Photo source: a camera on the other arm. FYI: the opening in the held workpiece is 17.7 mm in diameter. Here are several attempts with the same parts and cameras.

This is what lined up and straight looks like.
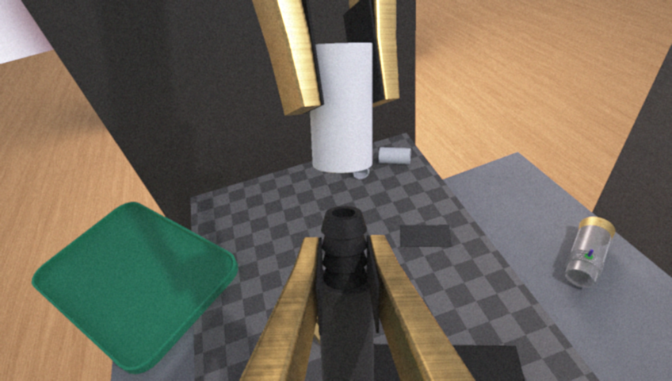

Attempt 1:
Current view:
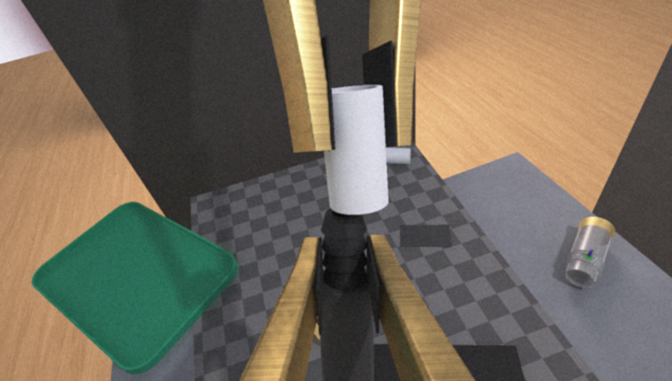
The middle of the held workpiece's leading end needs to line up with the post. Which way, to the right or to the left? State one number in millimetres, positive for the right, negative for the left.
-6
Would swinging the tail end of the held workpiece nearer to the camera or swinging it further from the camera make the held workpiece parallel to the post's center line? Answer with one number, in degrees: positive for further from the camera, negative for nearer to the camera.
0
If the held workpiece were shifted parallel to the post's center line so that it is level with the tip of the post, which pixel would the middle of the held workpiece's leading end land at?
[359, 215]
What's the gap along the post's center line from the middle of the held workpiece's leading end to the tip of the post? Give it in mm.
5 mm

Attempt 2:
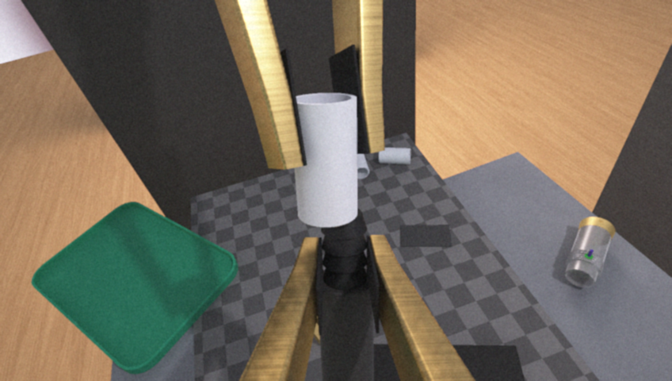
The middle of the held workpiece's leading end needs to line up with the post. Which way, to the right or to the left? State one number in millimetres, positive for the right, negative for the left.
6
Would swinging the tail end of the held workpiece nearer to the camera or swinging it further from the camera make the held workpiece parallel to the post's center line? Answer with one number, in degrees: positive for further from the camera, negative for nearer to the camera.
4
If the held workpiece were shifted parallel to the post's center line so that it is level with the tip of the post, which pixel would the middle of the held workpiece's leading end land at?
[328, 220]
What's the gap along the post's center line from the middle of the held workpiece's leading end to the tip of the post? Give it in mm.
2 mm
